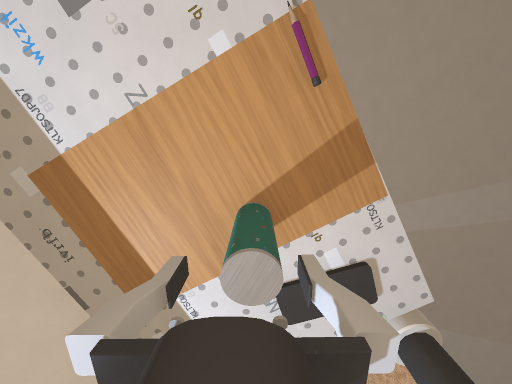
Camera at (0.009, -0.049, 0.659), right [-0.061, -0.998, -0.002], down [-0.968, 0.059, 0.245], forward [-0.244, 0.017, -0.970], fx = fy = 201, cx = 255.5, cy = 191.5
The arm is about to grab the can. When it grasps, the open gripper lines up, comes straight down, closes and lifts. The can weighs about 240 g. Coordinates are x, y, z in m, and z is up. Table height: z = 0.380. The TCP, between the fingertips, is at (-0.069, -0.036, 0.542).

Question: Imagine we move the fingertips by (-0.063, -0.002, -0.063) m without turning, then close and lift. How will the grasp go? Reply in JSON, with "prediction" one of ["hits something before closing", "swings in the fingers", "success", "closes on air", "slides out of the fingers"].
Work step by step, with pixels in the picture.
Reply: Open fingertips: (219, 282) and (288, 281)
Their height above the table: 0.099 m
Way in: clear.
The fingers overlap it by 0.035 m from their tips.
They meet a corner or a slope.
That's too steep for friction to hold.
Answer: {"prediction": "slides out of the fingers"}

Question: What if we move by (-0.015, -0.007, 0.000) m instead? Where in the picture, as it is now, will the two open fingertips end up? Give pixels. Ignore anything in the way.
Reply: (201, 283) and (307, 282)

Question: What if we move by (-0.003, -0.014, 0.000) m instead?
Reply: (210, 267) and (319, 266)
